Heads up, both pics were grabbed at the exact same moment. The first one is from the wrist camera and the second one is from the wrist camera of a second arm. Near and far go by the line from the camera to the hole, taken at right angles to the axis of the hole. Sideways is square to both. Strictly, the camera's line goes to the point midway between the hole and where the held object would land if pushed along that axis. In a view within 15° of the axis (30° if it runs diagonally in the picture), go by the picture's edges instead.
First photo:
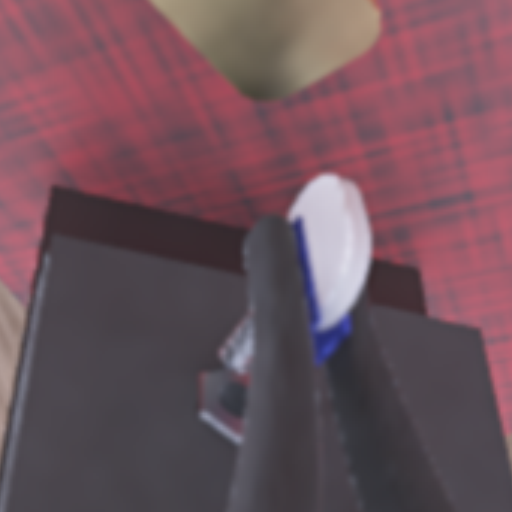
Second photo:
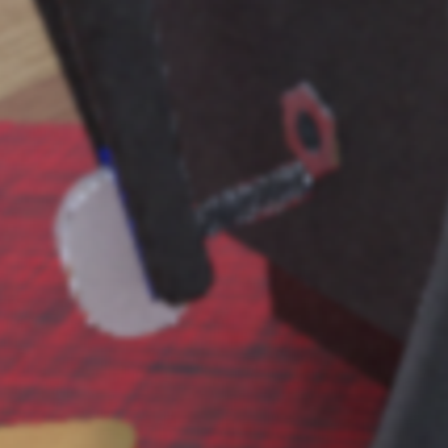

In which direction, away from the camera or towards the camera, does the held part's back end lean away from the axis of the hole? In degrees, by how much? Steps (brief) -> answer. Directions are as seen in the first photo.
If it were straight, the held part would be seen about 38° from end-on
It's seen about 50° from end-on
Its back end leans 50 - 38 = 12° away from the camera, so its leading end points towards the camera
Final answer: away, 12°

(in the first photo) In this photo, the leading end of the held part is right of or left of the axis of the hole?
left

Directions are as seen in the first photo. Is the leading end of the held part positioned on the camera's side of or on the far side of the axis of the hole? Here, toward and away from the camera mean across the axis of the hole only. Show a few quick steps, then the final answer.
The first photo: leading end at [235, 358], hole at [238, 399]
The second photo: leading end at [304, 179], hole at [308, 131]
Let g be the gap along the axis, d the offset away from the first photo's camera, and s the offset to the right in the first photo
s ≈ -3.7 mm
In the first photo it looks 4.6 mm out along the axis: 0.59 g + 0.81 d + 0.02 s = 4.6
In the second photo it looks 2.4 mm out along the axis: 0.88 g + 0.38 d + 0.29 s = 2.4
Solving: g = 2.1 mm, d = 4.2 mm
Final answer: far side

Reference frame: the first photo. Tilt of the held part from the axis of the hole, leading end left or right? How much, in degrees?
left, 4°
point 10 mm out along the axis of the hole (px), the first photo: [262, 364]
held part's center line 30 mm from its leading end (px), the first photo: [348, 214]
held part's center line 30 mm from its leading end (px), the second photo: [79, 272]
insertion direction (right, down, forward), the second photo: [0.78, -0.26, 0.57]
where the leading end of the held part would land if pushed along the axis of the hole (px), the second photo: [317, 174]
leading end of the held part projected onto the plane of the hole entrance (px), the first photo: [230, 365]
